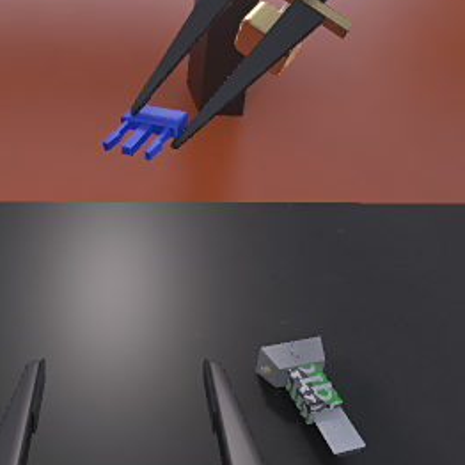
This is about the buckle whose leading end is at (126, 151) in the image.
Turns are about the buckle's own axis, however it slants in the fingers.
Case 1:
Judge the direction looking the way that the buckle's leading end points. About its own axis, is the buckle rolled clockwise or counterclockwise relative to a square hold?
clockwise
